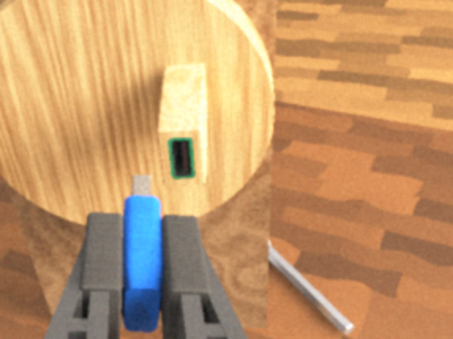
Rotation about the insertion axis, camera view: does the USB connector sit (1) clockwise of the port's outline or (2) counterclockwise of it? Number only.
1

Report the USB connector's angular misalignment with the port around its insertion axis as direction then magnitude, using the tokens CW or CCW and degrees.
CW 9

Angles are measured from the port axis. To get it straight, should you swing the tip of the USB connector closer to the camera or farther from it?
closer

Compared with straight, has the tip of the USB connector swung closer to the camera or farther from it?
farther

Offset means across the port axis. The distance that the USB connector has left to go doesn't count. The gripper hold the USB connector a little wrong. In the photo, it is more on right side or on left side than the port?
Left side

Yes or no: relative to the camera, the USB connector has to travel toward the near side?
Yes

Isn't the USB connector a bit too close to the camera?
No

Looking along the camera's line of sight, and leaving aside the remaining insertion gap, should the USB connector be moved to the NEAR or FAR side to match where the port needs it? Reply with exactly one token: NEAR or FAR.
NEAR

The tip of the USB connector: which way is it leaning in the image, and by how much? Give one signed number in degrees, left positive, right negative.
5°

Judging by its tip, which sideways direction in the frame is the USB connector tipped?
Left
